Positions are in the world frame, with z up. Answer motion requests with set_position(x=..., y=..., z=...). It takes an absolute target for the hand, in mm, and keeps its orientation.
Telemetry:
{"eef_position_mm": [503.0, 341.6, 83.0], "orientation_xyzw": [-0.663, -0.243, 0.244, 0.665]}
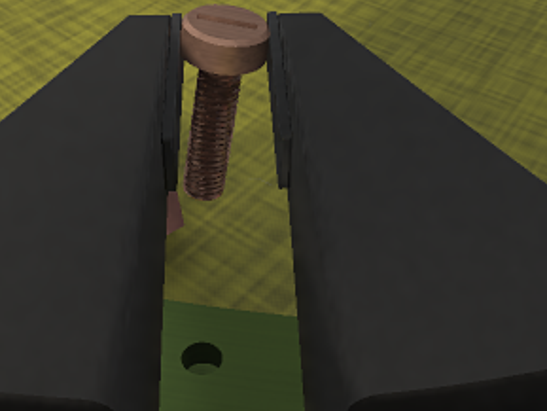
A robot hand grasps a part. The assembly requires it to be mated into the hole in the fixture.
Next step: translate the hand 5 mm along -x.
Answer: set_position(x=498.0, y=341.6, z=83.0)
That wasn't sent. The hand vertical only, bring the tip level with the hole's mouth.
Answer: set_position(x=503.0, y=341.6, z=44.8)
